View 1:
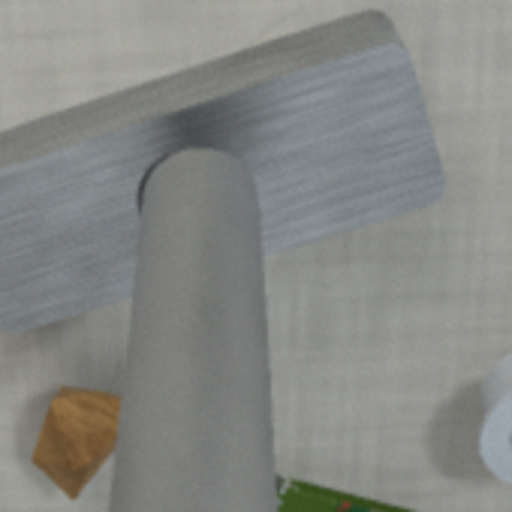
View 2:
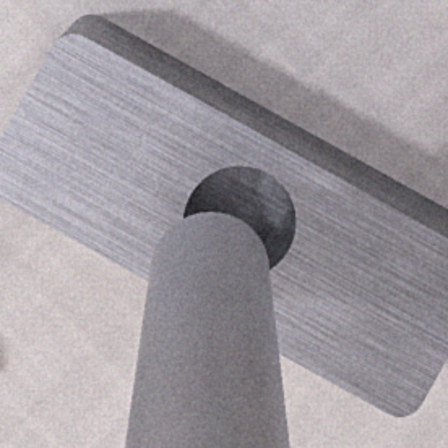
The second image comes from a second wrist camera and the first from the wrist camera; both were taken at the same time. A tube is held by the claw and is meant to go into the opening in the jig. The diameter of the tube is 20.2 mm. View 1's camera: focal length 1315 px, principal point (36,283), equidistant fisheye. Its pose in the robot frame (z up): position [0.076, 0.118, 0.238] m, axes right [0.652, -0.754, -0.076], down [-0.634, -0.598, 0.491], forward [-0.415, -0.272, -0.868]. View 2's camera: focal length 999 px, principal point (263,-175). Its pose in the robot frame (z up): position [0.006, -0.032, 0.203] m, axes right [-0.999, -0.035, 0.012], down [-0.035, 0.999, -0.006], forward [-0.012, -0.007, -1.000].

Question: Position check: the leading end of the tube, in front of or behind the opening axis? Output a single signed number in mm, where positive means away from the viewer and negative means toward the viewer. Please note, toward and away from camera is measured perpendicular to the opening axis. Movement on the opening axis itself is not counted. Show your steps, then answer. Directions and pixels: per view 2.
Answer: View 2: tip at (209,270), opening at (239,222)
View 1: tip at (201,201), opening at (193,199)
Let g be the gap along the axis, d the offset away from view 2's camera, and s the offset to the right in view 2
s ≈ -4.7 mm
In view 2 it looks 7.8 mm out along the axis: 0.36 g + 0.93 d + 0.03 s = 7.8
In view 1 it looks 0.5 mm out along the axis: 0.44 g - 0.68 d + 0.59 s = 0.5
Solving: g = 12.9 mm, d = 3.5 mm
Answer: 3.5
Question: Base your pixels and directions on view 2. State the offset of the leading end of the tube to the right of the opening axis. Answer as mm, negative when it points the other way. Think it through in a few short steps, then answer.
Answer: Tip at (209,270), opening at (239,222)
Gap along the axis ≈ 12.9 mm
Pushed straight in, it lands at (212,239)
Its miss has a component of 25.7 px to the left
Scale that way ≈ 5.48 px/mm
Offset = 25.7 / 5.48 = 4.7 mm
Answer: -4.7
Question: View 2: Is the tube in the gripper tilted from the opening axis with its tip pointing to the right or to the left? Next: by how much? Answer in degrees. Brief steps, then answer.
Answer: Tip at (209,270)
30 mm back along its center line: (208,370)
If it were straight, that would be at (200,365)
The difference has a component of 8.1 px to the right
At about 7.17 px/mm, that's 8.1 / 7.17 = 1.1 mm
Its rear end leans asin(1.1 / 30) = 2° that way, so its tip points to the left
Answer: 2 deg left
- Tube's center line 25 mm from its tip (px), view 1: (199,272)
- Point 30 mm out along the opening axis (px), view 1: (198,278)
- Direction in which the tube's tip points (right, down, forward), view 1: [0.12, -0.50, 0.86]
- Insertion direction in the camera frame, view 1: [0.08, -0.49, 0.87]
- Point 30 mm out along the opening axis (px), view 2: (237,299)
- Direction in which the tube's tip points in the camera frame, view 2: [-0.05, -0.02, 1.00]
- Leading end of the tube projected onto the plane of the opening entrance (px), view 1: (198,170)
